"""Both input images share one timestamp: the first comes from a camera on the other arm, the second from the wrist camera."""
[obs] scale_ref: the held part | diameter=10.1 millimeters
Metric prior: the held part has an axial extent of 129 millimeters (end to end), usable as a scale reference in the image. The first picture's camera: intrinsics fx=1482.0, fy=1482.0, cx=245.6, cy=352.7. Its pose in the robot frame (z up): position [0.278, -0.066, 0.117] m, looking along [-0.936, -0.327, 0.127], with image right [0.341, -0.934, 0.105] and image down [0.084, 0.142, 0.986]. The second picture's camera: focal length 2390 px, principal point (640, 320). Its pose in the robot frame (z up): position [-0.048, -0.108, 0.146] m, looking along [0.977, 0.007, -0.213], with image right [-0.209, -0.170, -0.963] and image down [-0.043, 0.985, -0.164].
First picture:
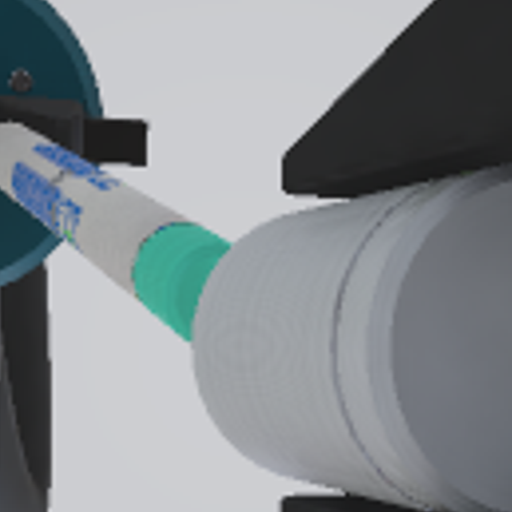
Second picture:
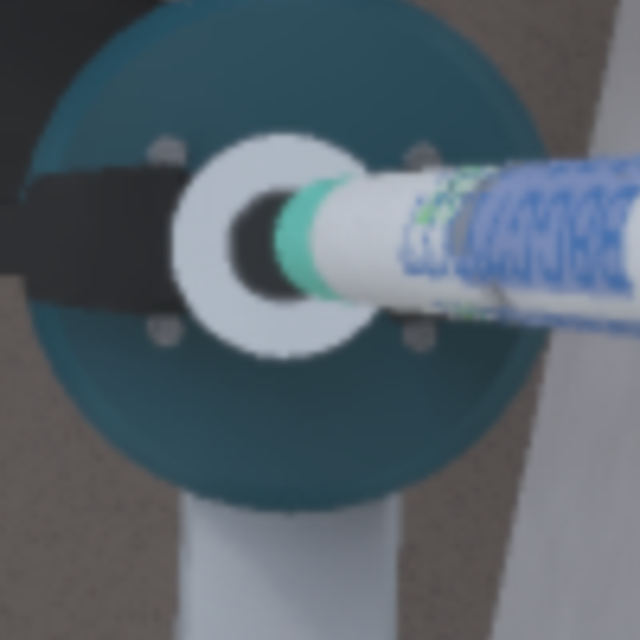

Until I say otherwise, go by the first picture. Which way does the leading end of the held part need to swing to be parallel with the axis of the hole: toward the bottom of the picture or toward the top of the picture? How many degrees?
Up, 14 degrees
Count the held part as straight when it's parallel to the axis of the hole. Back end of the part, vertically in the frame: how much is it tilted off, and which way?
14°, up
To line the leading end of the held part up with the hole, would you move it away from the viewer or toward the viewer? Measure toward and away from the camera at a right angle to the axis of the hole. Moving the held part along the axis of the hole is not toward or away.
Toward
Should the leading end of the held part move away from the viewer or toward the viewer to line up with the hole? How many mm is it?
Toward, 1 mm
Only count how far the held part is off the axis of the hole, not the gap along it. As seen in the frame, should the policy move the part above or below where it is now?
Below
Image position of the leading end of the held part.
(218, 298)
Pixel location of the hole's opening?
(321, 345)
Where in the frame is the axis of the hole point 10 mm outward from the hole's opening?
(275, 345)
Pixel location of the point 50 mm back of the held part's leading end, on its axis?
(94, 212)
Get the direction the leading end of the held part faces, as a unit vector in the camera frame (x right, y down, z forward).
[0.32, 0.24, -0.91]
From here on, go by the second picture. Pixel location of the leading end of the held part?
(334, 239)
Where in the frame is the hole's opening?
(284, 246)
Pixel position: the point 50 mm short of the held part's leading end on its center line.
(530, 244)
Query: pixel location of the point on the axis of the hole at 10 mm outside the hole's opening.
(283, 246)
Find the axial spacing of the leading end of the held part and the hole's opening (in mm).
27 mm
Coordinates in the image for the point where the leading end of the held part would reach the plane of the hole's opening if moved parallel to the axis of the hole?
(332, 240)
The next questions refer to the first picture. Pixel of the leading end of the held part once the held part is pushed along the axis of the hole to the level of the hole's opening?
(329, 288)
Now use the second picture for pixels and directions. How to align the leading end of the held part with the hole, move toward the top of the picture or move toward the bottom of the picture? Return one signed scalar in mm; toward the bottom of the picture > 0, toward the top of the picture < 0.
1
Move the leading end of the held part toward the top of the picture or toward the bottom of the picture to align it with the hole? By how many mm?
Down, 1 mm
